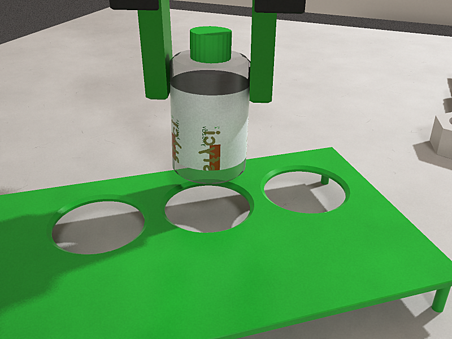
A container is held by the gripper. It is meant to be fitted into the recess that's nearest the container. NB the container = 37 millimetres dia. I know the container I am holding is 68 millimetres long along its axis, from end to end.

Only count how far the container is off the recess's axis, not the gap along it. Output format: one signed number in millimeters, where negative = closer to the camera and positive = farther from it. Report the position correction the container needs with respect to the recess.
-8.3
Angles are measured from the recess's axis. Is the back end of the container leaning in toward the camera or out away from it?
away
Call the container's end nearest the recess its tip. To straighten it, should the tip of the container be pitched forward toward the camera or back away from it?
The tip should be pitched back away from the camera.
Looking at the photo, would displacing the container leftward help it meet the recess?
Yes
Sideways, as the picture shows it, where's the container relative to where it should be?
Too far right
